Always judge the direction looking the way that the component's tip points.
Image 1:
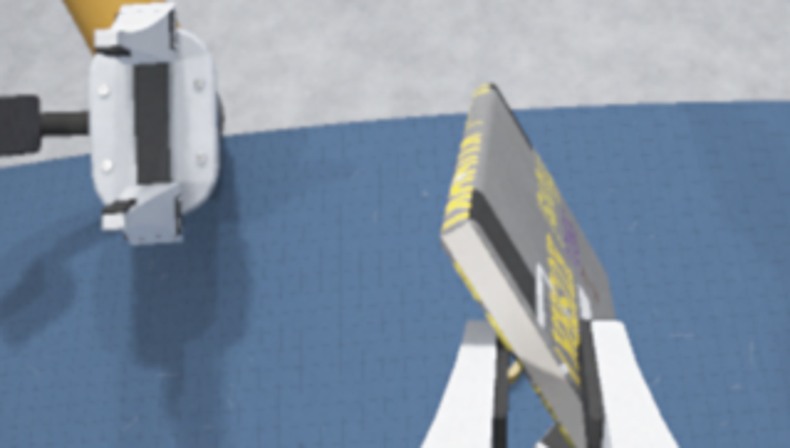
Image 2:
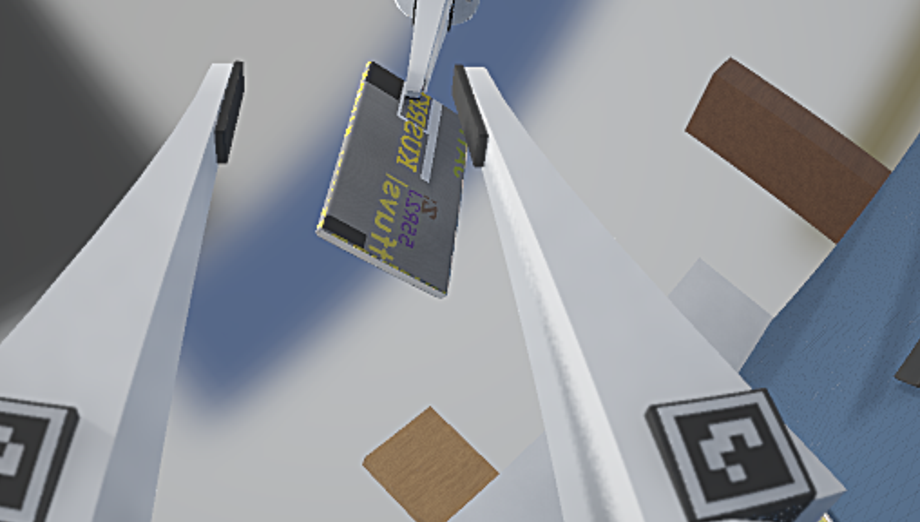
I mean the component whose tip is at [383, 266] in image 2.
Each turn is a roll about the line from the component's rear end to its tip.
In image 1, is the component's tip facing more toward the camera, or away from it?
Away
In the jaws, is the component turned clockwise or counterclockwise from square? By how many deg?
Counterclockwise, 30 deg
